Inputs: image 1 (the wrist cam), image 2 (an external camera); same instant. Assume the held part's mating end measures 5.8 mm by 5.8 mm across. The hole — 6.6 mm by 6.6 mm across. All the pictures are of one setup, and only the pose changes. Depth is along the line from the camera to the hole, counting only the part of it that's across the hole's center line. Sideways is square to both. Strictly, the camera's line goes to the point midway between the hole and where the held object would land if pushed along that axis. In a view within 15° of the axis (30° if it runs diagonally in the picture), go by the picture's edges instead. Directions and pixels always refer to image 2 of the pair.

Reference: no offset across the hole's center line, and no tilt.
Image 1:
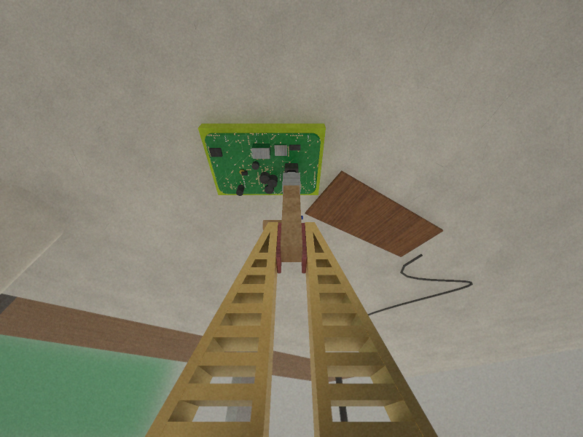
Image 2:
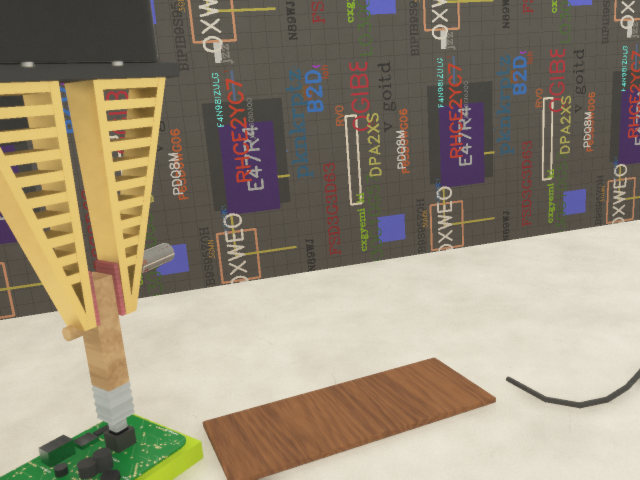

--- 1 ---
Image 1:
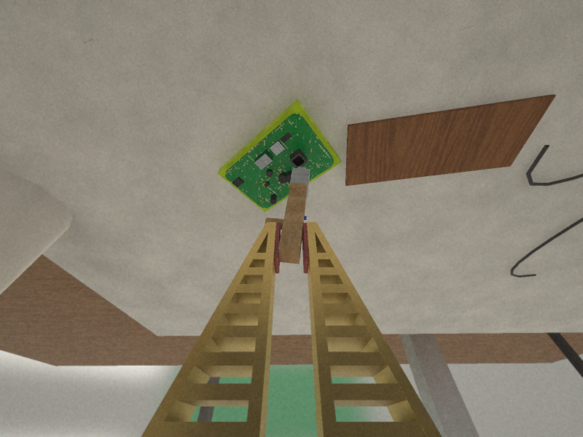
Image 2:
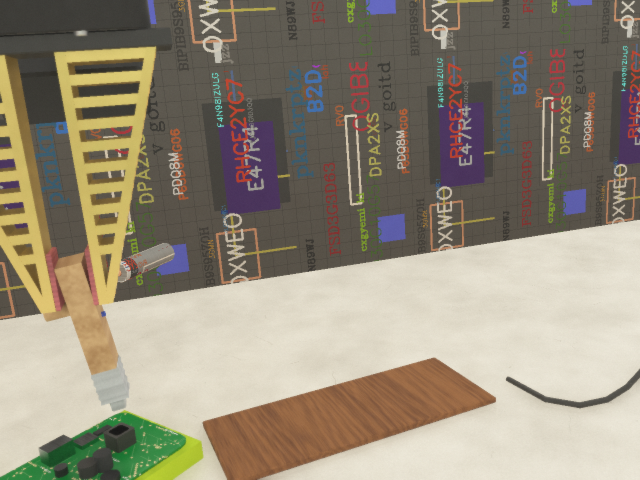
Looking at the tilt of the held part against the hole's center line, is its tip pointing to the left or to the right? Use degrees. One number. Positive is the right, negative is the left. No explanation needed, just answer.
+7
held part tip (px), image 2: (119, 406)
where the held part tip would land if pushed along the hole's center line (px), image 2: (123, 429)
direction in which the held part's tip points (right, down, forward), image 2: [0.17, 0.92, 0.35]

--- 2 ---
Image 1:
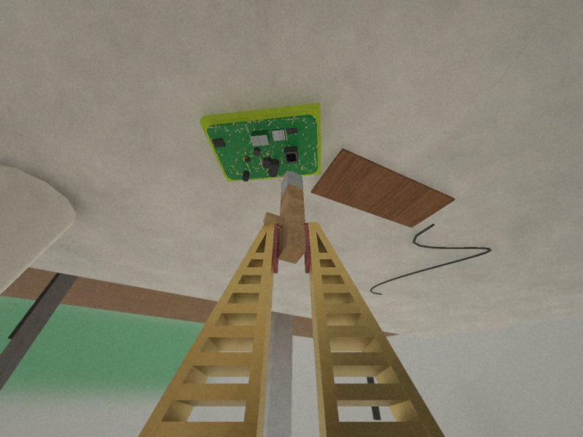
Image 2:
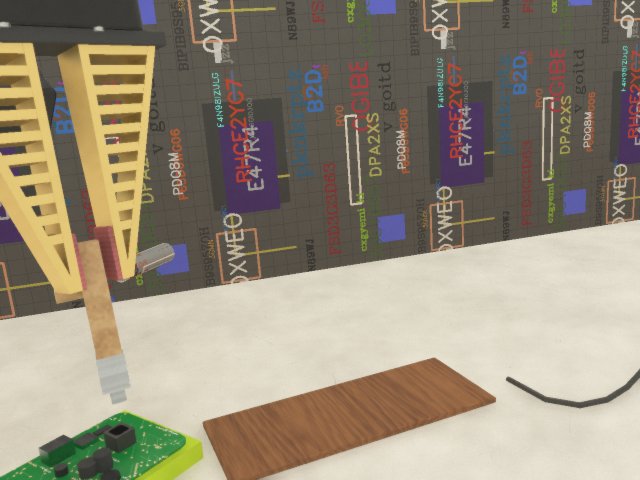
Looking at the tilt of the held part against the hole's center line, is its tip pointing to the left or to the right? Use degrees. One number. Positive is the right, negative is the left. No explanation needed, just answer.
+2
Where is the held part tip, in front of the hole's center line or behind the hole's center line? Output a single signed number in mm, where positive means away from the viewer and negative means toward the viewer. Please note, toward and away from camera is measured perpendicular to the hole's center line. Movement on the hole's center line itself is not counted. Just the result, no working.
-3
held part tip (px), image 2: (119, 400)
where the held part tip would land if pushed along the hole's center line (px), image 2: (124, 432)
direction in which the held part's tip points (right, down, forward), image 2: [0.16, 0.98, 0.14]

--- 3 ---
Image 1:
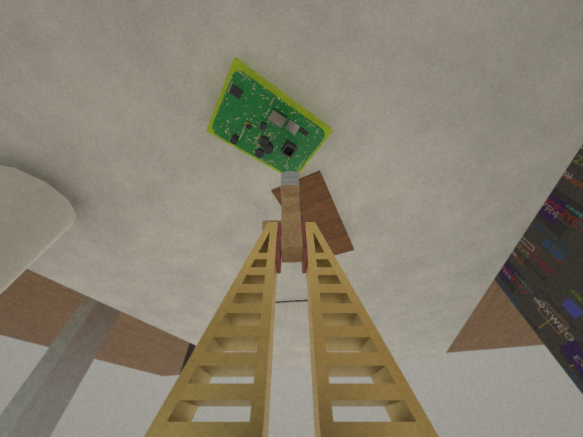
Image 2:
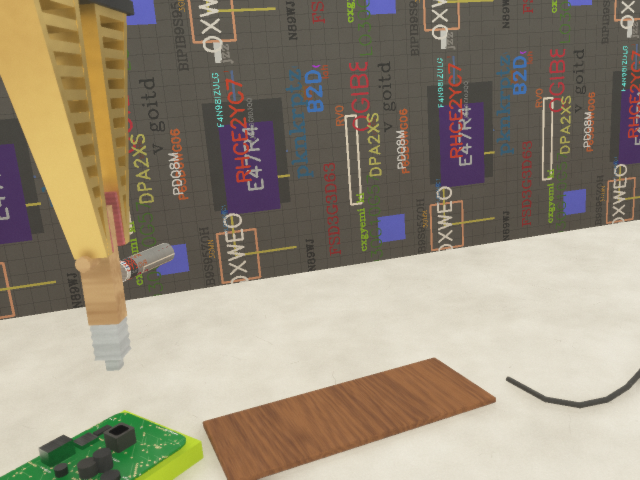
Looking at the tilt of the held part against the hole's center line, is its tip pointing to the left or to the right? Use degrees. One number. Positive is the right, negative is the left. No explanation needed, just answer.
-1
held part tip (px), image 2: (115, 367)
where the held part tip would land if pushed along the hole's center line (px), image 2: (125, 429)
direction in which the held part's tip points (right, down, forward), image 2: [0.06, 0.97, 0.22]

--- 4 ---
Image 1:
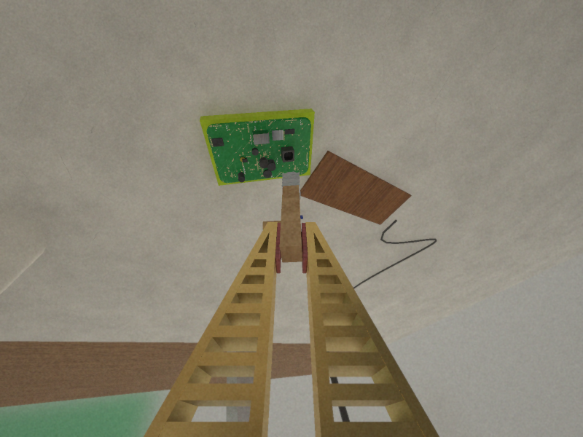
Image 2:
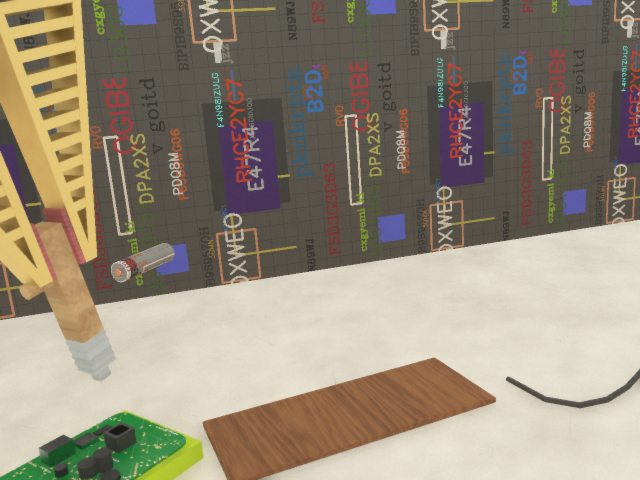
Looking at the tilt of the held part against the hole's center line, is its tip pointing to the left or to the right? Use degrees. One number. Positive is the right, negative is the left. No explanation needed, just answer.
+10
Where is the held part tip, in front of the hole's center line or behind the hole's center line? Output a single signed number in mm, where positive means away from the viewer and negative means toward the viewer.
-2
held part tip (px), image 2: (102, 376)
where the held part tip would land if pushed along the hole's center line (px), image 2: (112, 434)
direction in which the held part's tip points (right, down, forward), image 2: [0.19, 0.90, 0.39]

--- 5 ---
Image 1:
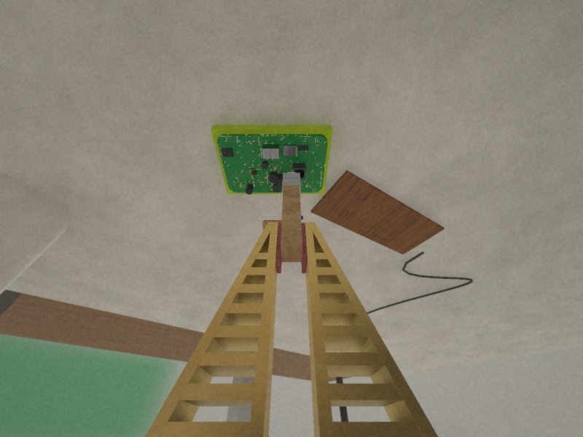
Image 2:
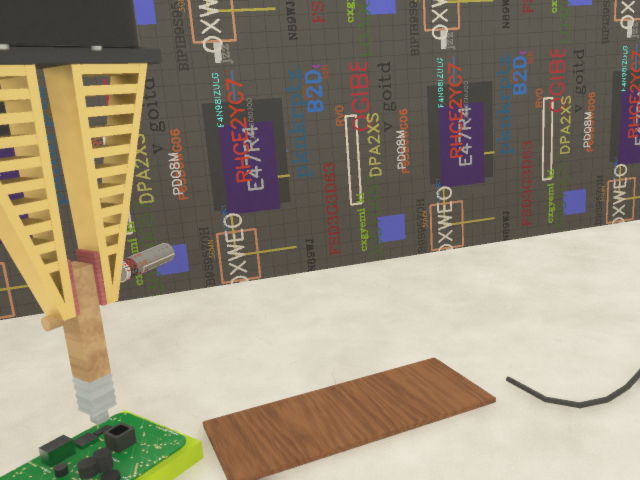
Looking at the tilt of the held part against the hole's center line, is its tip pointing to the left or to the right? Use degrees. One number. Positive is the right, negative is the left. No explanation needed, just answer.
0
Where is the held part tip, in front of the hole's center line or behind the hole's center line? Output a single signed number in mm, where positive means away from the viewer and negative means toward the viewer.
0
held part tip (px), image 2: (100, 420)
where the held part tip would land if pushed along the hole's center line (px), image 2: (102, 434)
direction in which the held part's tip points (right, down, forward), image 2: [0.07, 0.97, 0.24]
